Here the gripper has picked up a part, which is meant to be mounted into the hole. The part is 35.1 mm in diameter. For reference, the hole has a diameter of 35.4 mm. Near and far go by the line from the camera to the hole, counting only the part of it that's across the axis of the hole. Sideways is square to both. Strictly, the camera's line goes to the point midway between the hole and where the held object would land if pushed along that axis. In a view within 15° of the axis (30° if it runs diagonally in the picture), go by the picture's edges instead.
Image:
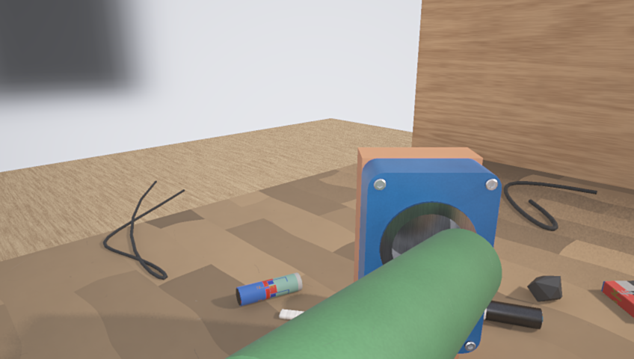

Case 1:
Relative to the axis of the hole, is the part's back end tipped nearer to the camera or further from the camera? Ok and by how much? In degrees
nearer, 28°
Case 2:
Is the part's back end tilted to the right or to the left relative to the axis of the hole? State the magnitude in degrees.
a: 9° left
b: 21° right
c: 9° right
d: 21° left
d
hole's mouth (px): [428, 248]
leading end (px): [459, 268]
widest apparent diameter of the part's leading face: 85 px
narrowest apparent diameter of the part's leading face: 74 px
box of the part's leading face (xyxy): [420, 228, 502, 307]
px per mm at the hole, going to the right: 2.1
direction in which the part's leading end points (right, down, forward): [0.54, -0.08, 0.84]
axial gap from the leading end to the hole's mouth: 19.8 mm
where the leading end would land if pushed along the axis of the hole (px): [446, 247]
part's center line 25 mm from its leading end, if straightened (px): [480, 300]
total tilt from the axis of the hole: 35°
